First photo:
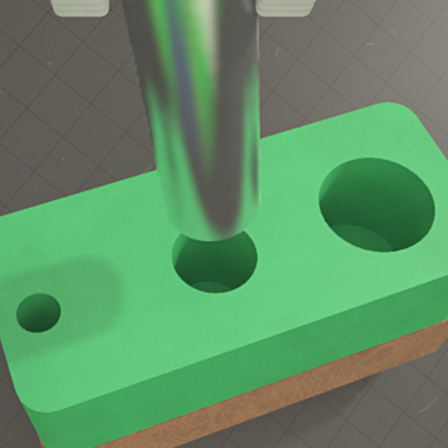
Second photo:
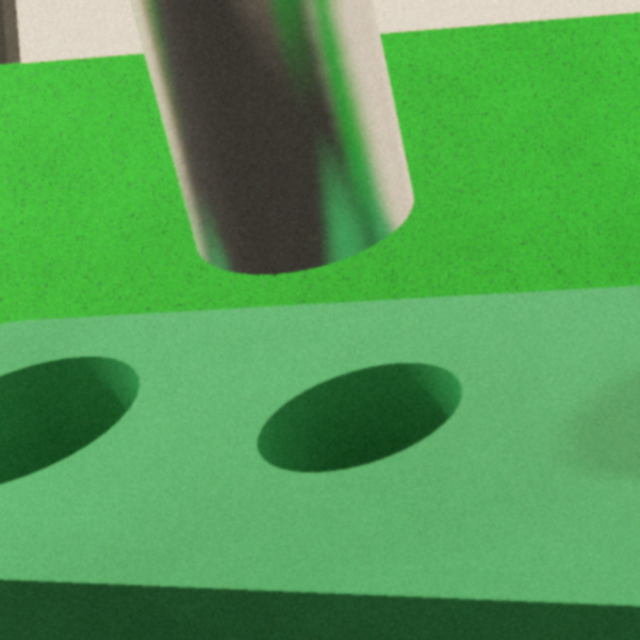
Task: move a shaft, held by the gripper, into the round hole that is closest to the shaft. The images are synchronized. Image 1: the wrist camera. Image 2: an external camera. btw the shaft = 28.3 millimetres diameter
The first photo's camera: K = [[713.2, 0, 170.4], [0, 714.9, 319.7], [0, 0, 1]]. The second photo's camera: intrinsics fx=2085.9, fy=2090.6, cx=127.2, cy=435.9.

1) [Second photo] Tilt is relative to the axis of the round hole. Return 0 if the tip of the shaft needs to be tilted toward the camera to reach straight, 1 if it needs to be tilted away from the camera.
0

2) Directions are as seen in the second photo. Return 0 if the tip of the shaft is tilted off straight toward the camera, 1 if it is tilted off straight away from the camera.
1

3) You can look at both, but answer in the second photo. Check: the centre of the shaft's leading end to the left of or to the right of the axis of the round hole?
right

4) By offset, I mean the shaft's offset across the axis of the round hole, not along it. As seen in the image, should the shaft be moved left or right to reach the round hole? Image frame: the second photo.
Left

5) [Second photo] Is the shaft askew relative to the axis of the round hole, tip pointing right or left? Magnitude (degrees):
left, 3.9 degrees

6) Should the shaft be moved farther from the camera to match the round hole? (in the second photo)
Yes

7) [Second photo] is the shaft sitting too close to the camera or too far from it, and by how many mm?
too close to the camera, 2 mm
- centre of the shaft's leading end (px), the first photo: [212, 200]
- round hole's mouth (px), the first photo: [214, 255]
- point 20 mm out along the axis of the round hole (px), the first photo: [217, 220]
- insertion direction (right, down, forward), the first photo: [0.00, 0.46, 0.89]
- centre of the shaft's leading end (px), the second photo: [303, 218]
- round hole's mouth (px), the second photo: [358, 415]
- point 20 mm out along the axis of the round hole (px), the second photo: [316, 284]
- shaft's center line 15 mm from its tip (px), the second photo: [278, 112]
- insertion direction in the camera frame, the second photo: [0.32, 0.85, 0.41]
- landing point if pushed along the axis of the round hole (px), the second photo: [368, 419]
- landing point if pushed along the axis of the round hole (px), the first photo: [207, 255]

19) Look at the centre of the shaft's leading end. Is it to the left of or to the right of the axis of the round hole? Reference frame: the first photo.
left

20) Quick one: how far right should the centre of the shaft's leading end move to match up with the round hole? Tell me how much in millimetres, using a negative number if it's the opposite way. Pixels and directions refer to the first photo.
2
